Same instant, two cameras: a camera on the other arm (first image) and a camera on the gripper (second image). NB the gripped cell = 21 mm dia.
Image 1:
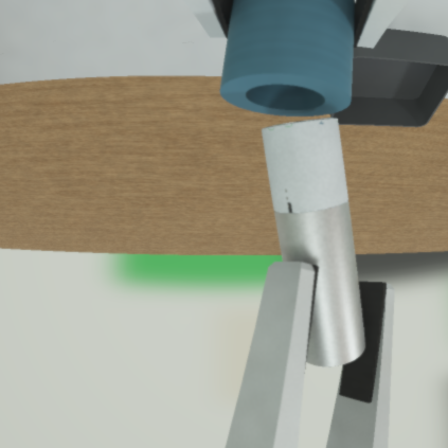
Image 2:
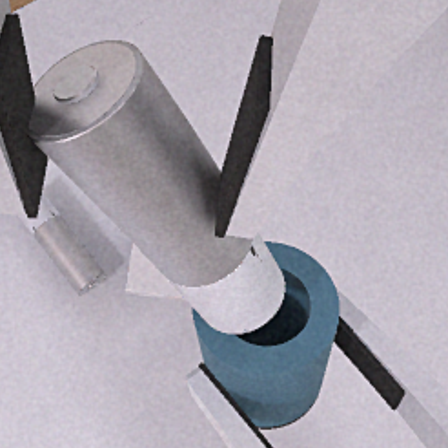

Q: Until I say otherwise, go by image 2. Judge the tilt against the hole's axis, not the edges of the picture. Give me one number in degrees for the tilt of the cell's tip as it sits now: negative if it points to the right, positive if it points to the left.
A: -17°
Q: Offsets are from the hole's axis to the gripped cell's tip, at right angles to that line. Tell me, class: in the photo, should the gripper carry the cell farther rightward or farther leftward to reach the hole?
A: It should carry it farther rightward.
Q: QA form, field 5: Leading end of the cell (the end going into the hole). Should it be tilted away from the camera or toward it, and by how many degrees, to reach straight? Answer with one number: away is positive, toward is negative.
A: 3°
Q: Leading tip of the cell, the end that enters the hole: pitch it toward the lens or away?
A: Away
